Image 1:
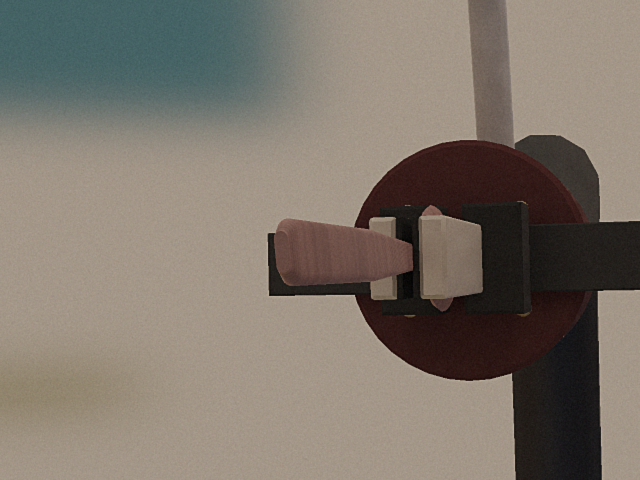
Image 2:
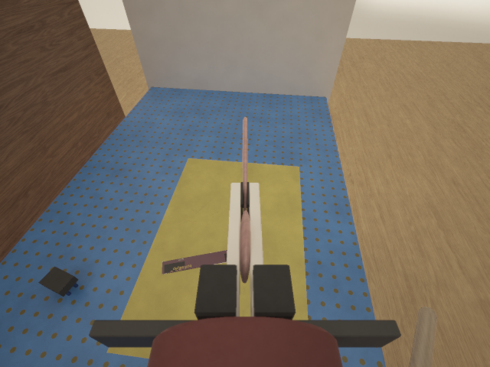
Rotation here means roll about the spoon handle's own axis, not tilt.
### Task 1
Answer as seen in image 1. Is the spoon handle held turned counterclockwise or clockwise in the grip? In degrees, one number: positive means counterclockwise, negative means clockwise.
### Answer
5
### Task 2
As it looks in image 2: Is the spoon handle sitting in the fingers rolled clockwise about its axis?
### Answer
yes
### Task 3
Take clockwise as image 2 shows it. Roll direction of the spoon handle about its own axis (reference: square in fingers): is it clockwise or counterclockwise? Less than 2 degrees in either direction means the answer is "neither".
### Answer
clockwise
